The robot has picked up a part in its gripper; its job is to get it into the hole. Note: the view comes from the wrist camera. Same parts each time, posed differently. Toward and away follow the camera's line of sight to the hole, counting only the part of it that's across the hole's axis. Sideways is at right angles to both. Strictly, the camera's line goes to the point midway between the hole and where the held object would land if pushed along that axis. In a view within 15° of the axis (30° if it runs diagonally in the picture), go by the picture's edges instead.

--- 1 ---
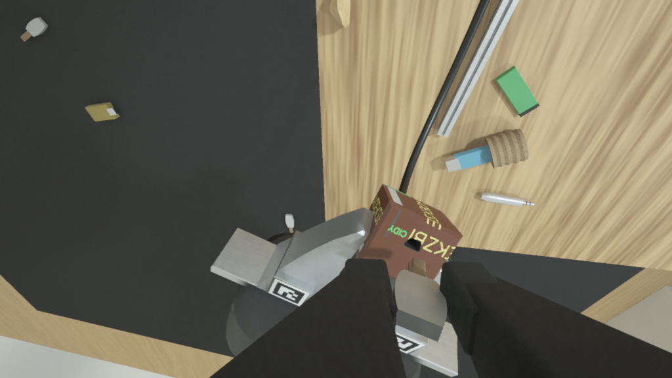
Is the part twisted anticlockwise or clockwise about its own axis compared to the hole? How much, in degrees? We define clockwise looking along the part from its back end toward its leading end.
11.1° anticlockwise

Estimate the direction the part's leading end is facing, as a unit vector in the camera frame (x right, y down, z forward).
[0.27, -0.04, 0.96]

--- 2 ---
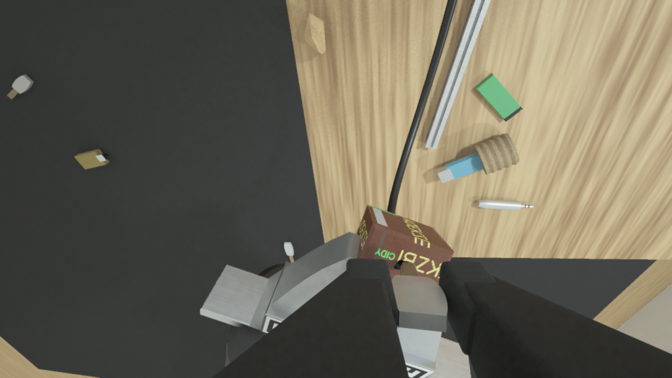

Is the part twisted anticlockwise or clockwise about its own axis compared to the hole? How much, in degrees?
19.2° anticlockwise

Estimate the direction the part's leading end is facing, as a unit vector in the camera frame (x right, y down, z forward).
[0.18, 0.02, 0.98]

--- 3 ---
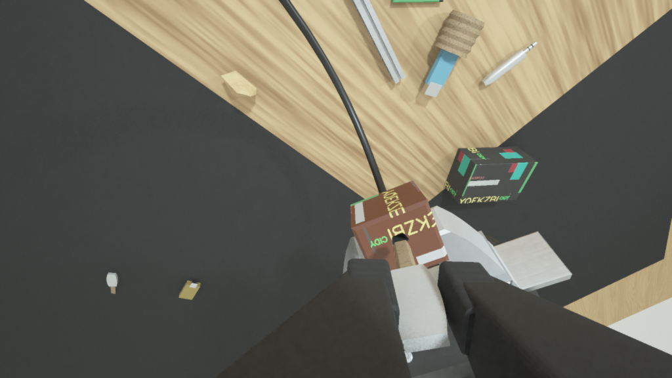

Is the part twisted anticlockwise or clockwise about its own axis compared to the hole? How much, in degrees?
6.7° clockwise

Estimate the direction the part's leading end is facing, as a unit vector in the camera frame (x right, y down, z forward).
[0.10, -0.26, 0.96]

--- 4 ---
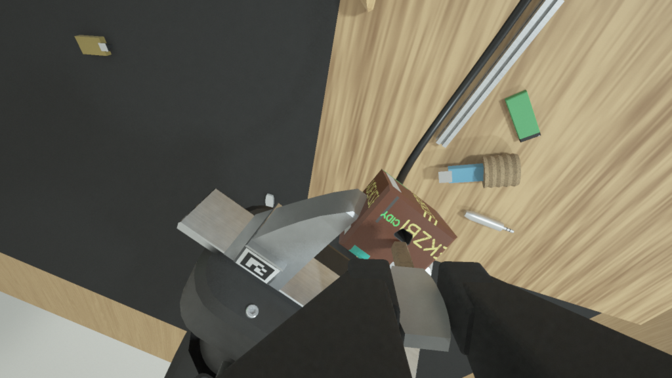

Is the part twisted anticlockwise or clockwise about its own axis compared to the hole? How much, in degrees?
34.1° anticlockwise

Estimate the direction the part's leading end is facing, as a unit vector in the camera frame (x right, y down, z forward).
[0.08, -0.26, 0.96]

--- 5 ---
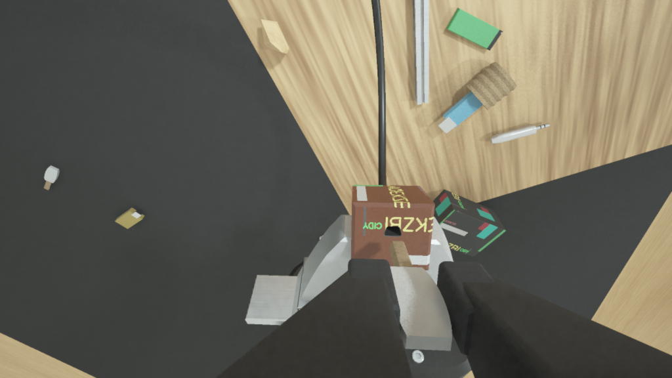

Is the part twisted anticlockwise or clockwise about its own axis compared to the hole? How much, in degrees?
0.0°

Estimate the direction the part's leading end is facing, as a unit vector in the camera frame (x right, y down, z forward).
[0.06, -0.26, 0.96]

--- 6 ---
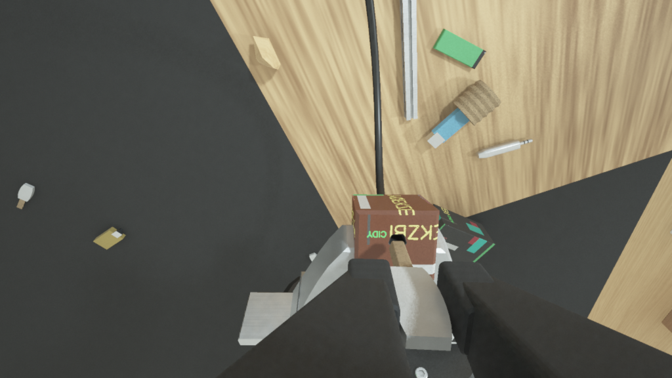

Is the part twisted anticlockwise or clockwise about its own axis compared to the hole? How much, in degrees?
0.0°

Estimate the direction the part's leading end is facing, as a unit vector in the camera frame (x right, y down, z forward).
[0.06, -0.26, 0.96]

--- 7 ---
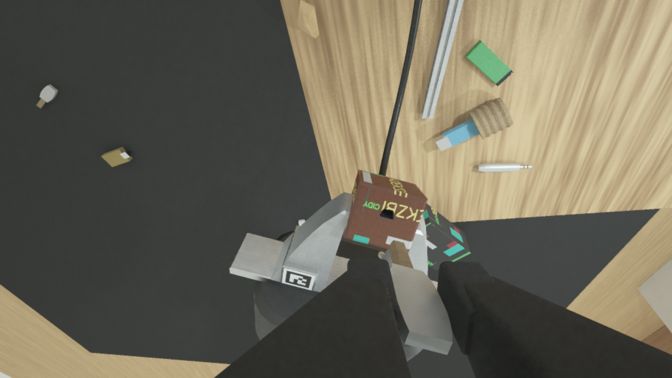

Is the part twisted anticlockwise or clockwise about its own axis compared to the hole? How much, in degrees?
0.0°

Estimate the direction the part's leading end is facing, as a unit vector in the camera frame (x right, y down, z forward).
[0.06, -0.26, 0.96]

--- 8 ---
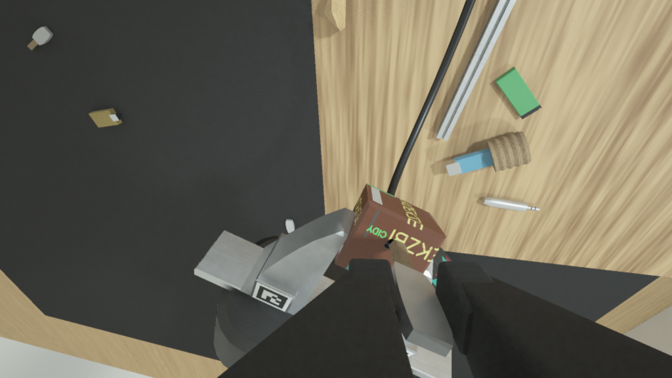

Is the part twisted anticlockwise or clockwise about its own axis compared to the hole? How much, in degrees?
0.7° anticlockwise

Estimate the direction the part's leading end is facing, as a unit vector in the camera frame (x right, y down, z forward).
[0.06, -0.26, 0.96]
